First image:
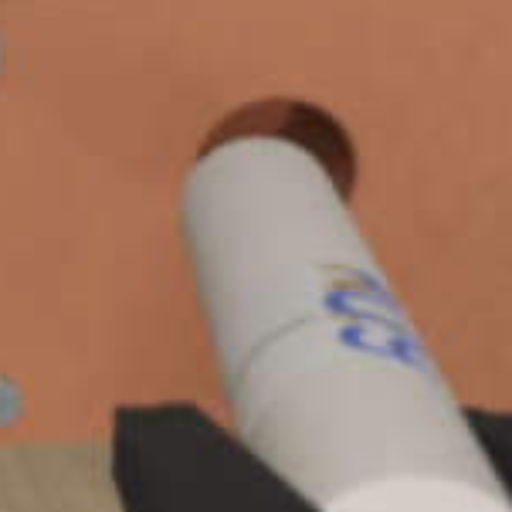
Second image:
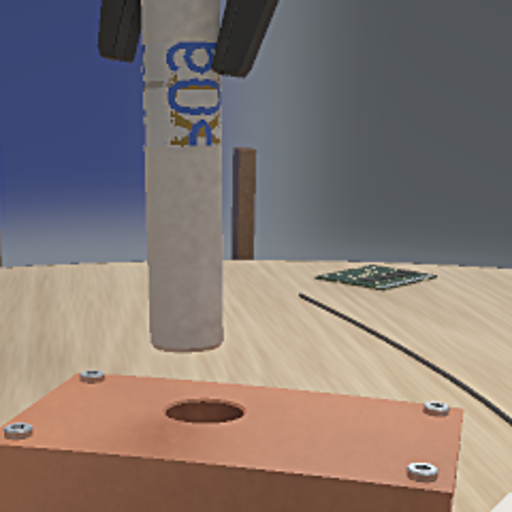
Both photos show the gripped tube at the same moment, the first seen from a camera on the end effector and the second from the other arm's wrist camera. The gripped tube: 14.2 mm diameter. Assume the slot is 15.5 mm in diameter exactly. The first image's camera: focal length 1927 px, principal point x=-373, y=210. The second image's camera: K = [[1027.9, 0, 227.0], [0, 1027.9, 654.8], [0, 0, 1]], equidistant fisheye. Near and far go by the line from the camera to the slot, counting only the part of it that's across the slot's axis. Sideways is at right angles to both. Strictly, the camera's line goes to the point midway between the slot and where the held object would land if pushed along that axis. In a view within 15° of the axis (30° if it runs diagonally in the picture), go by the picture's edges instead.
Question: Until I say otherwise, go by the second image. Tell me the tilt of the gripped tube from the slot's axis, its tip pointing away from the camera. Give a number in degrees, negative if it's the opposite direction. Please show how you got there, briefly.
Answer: If it were straight, the gripped tube would be seen about 76° from end-on
It's seen about 78° from end-on
Its rear end leans 78 - 76 = 2° away from the camera, so its tip points toward the camera
Answer: -2

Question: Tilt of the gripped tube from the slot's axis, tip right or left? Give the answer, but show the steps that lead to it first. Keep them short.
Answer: Tip at x=187, y=345
50 mm back along its center line: x=181, y=88
If it were straight, that would be at x=189, y=88
The difference has a component of 7.5 px left
At about 5.5 px/mm, that's 7.5 / 5.5 = 1.4 mm
Its rear end leans asin(1.4 / 50) = 2° that way, so its tip points right
Answer: Right

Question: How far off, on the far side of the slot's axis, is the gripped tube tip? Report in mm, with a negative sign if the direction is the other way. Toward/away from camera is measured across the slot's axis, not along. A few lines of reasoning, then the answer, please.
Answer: The second image: tip at x=187, y=345, slot at x=204, y=410
The first image: tip at x=255, y=207, slot at x=276, y=175
Let g be the gap along the axis, d the offset away from the second image's camera, and s the offset to the right in the second image
s ≈ -3.5 mm
In the second image it looks 12.7 mm out along the axis: 0.95 g + 0.3 d = 12.7
In the first image it looks 1.8 mm out along the axis: 0.33 g - 0.93 d + 0.17 s = 1.8
Solving: g = 12.8 mm, d = 1.9 mm
Answer: 1.9

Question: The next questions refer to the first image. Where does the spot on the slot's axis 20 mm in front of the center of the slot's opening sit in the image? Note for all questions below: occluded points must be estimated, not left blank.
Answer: x=312, y=239

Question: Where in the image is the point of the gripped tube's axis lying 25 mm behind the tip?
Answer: x=289, y=292

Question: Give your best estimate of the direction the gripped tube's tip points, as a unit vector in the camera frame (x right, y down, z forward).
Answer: [0.19, -0.28, 0.94]

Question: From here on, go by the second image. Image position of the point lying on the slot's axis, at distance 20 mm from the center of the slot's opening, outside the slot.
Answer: x=205, y=311

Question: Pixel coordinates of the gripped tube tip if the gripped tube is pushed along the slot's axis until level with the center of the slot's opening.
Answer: x=186, y=407

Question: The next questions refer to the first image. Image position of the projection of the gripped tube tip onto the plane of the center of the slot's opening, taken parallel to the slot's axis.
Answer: x=236, y=169
